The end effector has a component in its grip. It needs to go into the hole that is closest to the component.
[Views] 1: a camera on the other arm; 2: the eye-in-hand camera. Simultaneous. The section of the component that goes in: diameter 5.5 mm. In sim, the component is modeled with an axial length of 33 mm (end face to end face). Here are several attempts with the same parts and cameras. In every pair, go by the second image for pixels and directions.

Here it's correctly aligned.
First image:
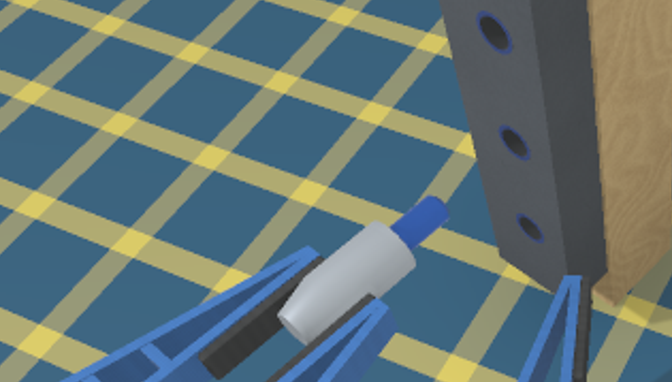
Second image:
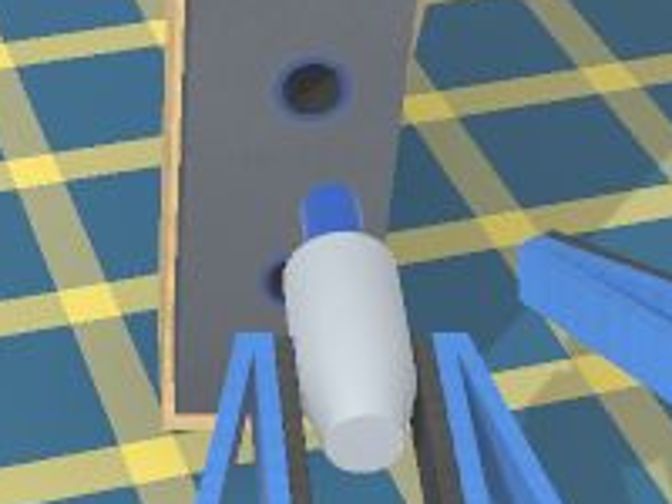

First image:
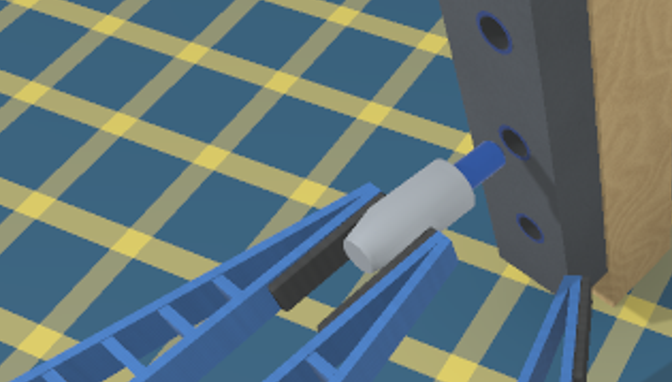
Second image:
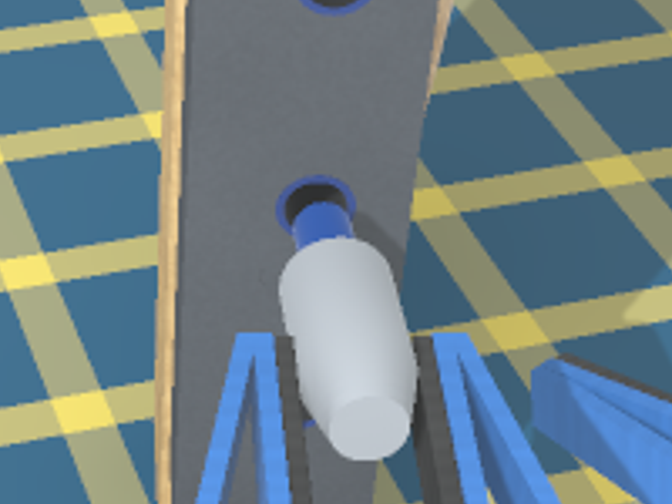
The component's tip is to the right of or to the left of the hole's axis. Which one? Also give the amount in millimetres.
0 mm

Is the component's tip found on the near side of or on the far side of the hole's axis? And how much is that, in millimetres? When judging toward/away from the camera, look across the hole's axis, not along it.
Near side, 1 mm
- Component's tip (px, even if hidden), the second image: [320, 222]
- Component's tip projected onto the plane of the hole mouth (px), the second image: [316, 196]
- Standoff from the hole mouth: 4 mm

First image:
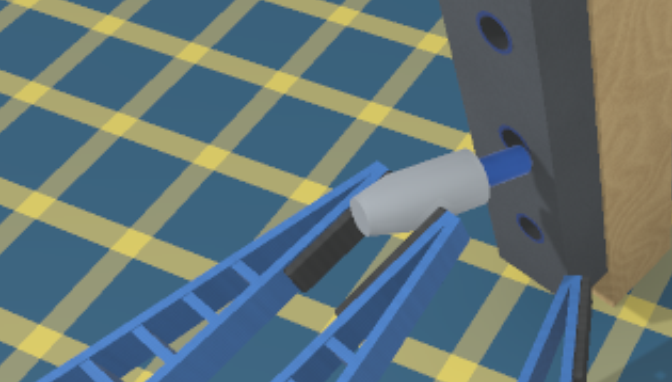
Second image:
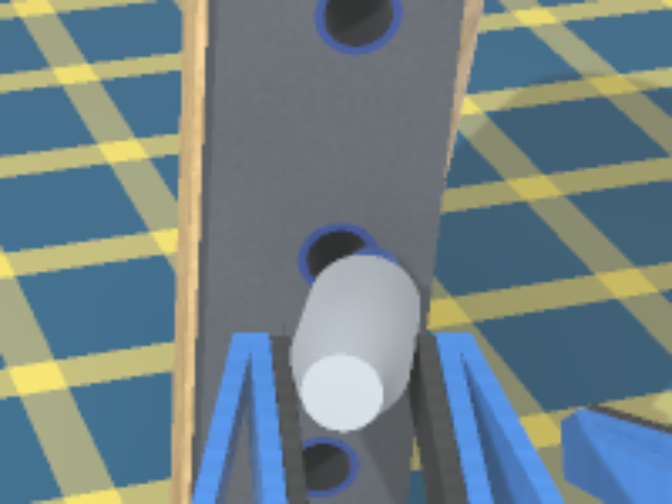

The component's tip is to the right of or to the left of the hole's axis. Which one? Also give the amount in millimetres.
Right, 3 mm

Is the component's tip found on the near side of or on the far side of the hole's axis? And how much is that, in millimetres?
Far side, 2 mm
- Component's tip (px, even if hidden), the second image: [373, 271]
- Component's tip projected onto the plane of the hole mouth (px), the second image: [372, 267]
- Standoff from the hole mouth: 1 mm
